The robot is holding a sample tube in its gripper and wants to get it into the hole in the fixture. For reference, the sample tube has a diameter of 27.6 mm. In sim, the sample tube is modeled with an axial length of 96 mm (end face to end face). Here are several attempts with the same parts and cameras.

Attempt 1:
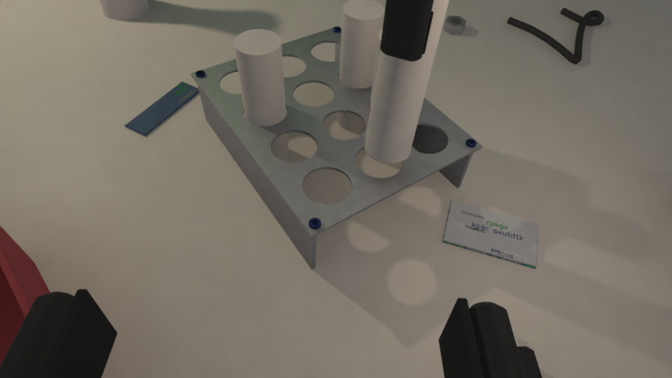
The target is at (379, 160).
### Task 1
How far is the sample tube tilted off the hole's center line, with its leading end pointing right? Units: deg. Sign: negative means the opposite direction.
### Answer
-2

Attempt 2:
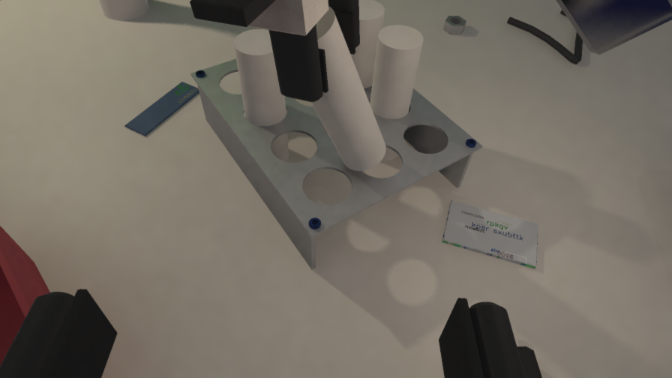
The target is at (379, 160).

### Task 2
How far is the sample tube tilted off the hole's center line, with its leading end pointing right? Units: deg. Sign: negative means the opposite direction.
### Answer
19

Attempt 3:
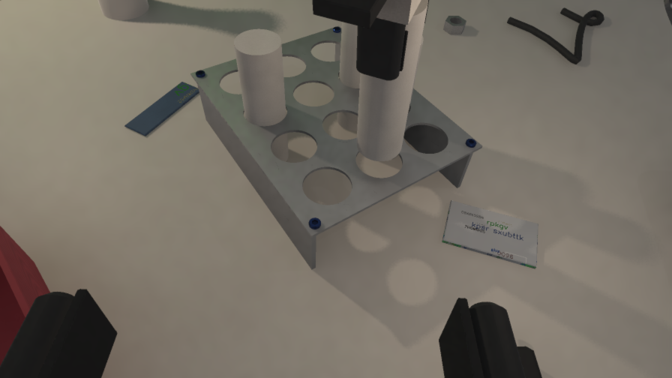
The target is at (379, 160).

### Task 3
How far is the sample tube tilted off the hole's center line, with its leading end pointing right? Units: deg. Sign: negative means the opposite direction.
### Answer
1

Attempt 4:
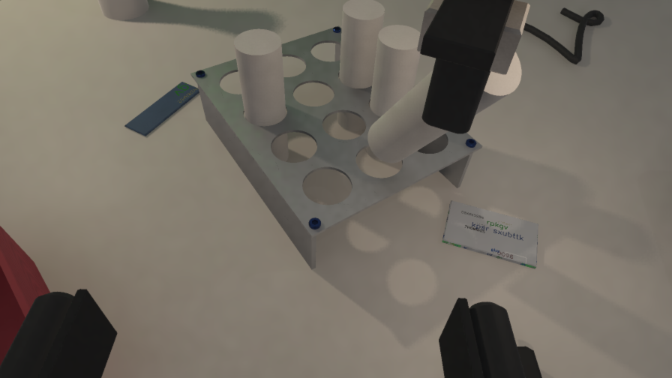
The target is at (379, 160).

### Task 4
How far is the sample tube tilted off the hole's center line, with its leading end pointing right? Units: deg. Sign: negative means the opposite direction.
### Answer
-21

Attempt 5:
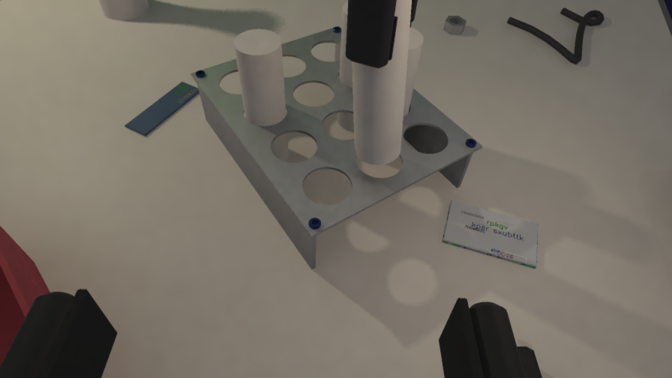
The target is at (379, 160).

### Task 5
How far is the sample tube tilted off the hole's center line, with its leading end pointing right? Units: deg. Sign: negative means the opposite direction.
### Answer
5

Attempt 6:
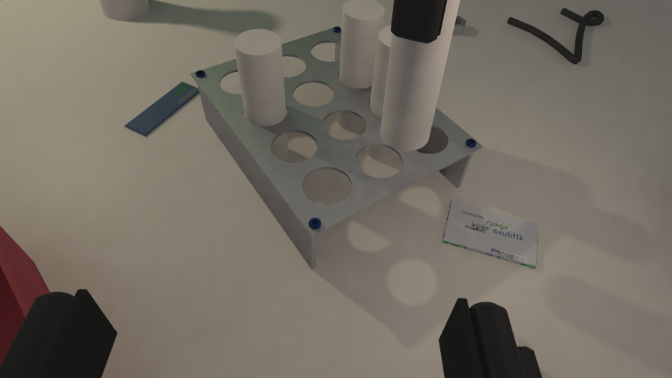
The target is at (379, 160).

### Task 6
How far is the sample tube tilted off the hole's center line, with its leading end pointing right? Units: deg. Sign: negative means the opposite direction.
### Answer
2

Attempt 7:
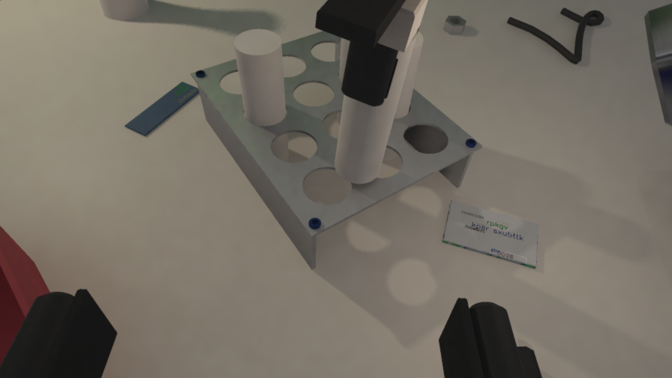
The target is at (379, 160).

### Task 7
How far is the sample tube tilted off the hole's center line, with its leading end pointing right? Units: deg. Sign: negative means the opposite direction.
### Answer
-4

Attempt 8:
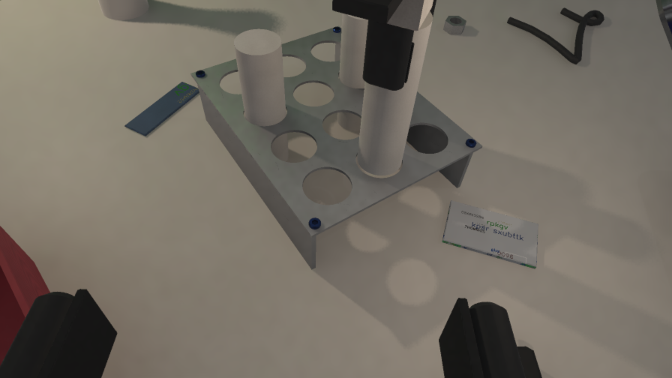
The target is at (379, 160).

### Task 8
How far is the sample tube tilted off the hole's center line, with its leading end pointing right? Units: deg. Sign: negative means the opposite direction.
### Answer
0
